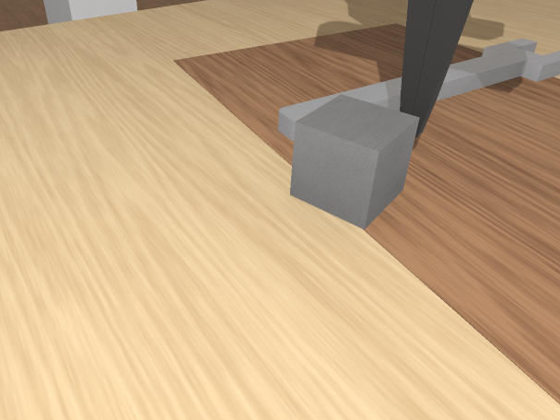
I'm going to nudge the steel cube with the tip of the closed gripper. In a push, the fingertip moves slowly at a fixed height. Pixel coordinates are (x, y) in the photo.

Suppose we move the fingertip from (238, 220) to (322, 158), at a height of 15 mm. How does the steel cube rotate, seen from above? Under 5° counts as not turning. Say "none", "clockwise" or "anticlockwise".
clockwise
